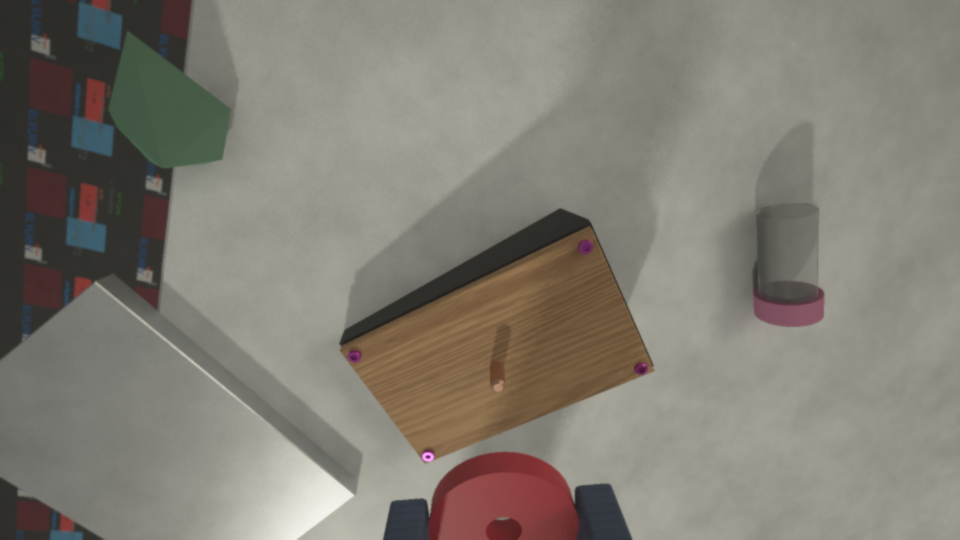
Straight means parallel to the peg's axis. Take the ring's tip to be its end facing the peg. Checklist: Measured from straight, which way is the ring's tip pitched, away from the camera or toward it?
The tip is pitched 2° away from the camera.

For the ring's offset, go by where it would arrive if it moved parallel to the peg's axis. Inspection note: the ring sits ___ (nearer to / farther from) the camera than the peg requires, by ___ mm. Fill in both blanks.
Nearer to, 11 mm

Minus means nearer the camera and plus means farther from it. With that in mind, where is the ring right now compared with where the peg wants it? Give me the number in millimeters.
-11 mm

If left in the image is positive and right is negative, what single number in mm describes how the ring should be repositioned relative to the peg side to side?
-1 mm

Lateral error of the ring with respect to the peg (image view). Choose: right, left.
Left

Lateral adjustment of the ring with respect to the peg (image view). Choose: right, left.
Right

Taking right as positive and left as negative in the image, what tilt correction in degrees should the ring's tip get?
2°

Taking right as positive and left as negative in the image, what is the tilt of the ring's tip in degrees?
-2°
